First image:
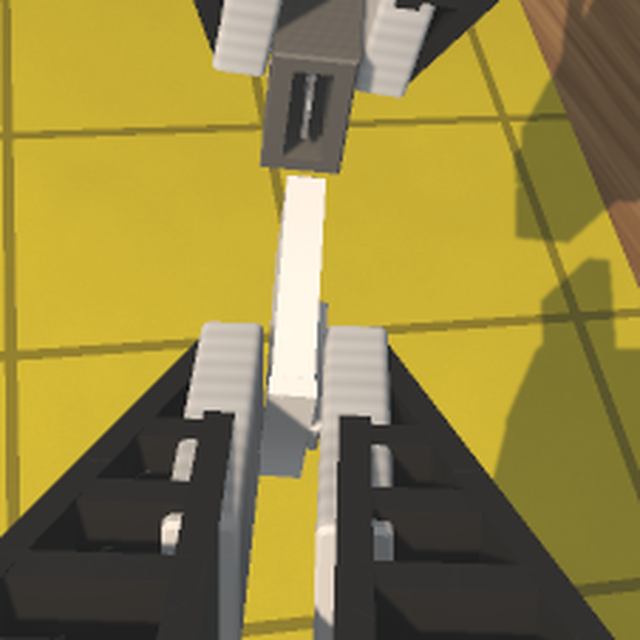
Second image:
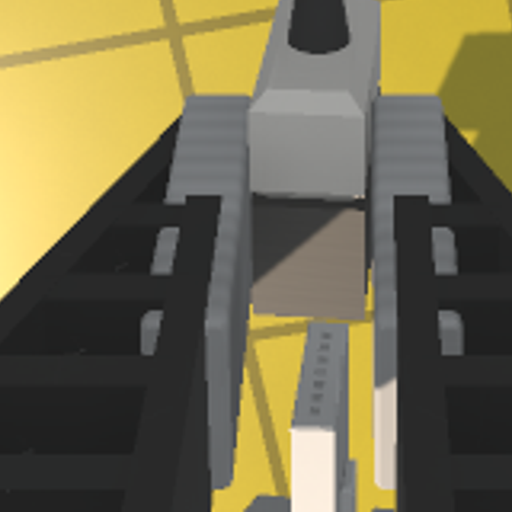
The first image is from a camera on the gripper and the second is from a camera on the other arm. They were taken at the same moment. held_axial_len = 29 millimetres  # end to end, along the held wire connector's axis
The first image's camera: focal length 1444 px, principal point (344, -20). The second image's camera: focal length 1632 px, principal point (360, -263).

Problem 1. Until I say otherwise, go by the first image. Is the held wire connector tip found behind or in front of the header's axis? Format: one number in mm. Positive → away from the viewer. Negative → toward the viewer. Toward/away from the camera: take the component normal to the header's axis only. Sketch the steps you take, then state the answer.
The first image: leading end at (300, 216), header at (307, 118)
The second image: leading end at (320, 371), header at (320, 248)
Let g be the gap along the axis, d the offset away from the first image's camera, and s the offset to the right in the first image
s ≈ 0.0 mm
In the first image it looks 12.0 mm out along the axis: 0.78 g + 0.63 d = 12.0
In the second image it looks 12.5 mm out along the axis: 0.82 g - 0.56 d + 0.09 s = 12.5
Solving: g = 15.3 mm, d = 0.1 mm
So: 0.1
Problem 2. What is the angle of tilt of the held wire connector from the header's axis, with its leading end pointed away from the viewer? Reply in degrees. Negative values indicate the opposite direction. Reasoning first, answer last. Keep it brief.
If it were straight, the held wire connector would be seen about 55° from end-on
It's seen about 55° from end-on
Its rear end leans 55 - 55 = 0°
So: 0
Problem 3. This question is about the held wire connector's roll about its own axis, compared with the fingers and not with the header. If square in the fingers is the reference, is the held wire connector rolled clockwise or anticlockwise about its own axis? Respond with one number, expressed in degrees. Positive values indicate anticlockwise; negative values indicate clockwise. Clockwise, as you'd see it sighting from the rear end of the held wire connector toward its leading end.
-5
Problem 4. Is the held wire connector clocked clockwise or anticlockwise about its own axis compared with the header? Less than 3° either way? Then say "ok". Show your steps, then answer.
Across its leading end, its midline runs from (281, 215) to (318, 218)
Matched to the header, that would run from (281, 215) to (318, 218)
So it's rolled about 0°
So: ok
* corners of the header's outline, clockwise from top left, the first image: (293, 71), (334, 75), (320, 161), (282, 157)
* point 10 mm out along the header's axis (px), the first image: (303, 181)
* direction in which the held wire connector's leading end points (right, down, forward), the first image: [0.04, -0.71, 0.70]
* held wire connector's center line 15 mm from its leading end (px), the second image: (321, 487)
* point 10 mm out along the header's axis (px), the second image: (320, 330)
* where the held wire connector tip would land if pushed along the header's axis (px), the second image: (320, 247)
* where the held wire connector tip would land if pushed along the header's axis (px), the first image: (307, 118)
